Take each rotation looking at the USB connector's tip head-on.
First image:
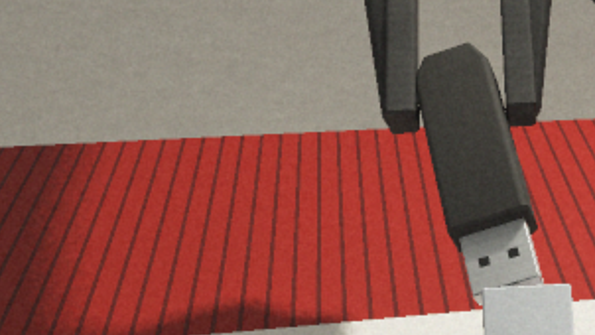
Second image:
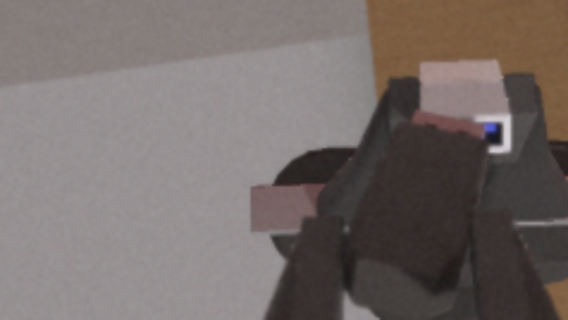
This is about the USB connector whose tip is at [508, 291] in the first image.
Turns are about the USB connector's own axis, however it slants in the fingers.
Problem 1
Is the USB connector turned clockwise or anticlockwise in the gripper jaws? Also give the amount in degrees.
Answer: anticlockwise, 11°

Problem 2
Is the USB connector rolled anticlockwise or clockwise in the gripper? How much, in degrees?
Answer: anticlockwise, 11°
